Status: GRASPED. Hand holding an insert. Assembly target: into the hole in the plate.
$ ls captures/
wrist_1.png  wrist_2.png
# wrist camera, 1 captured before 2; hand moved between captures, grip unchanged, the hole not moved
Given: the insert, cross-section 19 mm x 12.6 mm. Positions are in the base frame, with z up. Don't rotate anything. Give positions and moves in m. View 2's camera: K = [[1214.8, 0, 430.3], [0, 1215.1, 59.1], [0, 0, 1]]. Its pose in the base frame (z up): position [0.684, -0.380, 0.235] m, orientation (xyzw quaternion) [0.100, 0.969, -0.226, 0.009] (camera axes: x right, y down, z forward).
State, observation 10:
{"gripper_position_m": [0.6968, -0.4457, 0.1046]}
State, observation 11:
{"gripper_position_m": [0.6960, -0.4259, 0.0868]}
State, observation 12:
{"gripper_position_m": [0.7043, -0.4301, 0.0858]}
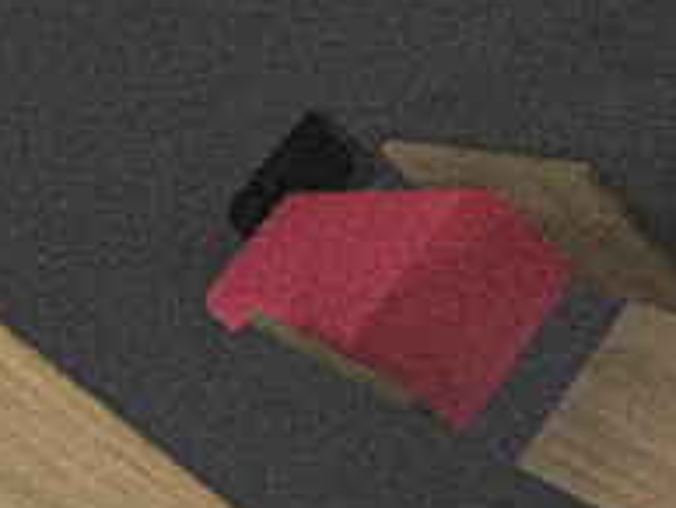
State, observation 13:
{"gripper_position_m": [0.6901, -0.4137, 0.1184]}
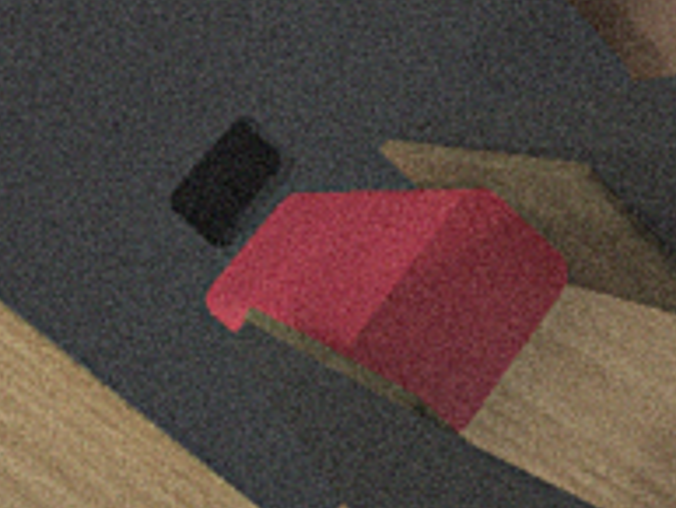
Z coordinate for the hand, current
0.1184
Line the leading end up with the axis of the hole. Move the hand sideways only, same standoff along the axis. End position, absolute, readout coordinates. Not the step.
[0.6833, -0.4215, 0.1194]
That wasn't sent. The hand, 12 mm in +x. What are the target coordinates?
[0.7021, -0.4137, 0.1184]
